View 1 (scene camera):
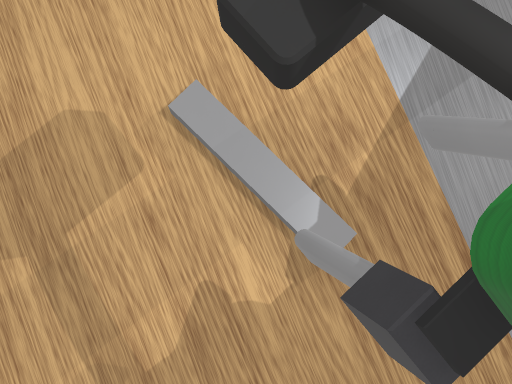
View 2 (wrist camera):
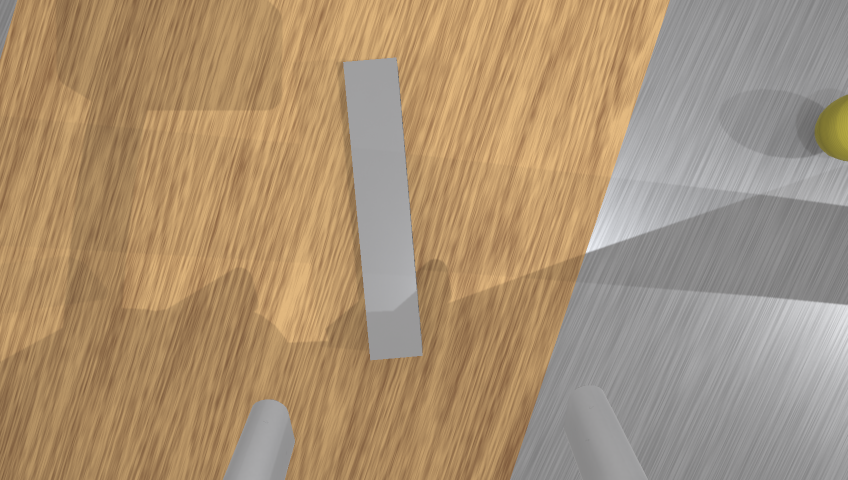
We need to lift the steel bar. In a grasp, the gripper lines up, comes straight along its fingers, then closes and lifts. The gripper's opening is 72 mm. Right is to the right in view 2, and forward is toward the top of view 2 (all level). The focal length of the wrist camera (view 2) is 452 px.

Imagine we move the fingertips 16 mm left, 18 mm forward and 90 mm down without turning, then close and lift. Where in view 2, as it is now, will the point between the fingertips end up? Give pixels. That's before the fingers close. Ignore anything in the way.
(391, 294)

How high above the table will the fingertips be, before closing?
19 mm

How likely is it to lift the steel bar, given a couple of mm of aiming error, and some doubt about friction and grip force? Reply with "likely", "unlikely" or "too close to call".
unlikely
